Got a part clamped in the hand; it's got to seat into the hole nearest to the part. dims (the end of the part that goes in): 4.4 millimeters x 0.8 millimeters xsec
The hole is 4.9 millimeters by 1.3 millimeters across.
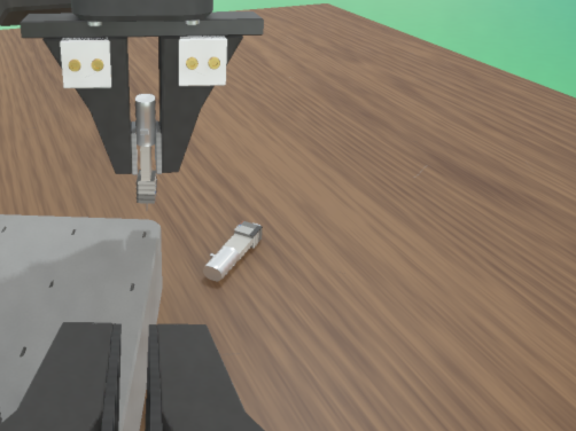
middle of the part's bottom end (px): (147, 209)
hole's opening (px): (144, 234)
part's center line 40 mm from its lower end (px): (145, 121)
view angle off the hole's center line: 57 deg
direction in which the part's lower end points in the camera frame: [-0.01, 0.87, 0.49]
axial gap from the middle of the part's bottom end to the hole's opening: 8.5 mm
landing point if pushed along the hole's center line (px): (147, 226)
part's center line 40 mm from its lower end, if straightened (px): (143, 121)

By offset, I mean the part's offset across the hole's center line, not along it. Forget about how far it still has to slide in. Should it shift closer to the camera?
Yes

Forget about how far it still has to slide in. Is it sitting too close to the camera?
No

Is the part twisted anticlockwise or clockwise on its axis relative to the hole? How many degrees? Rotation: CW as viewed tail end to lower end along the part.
Unclear from this view: probably between 39 deg clockwise and 9 deg anticlockwise. A closer look or another angle would help.

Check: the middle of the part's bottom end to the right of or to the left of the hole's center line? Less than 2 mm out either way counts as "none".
none

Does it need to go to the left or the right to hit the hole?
left

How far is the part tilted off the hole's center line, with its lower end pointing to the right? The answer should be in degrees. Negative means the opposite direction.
-1
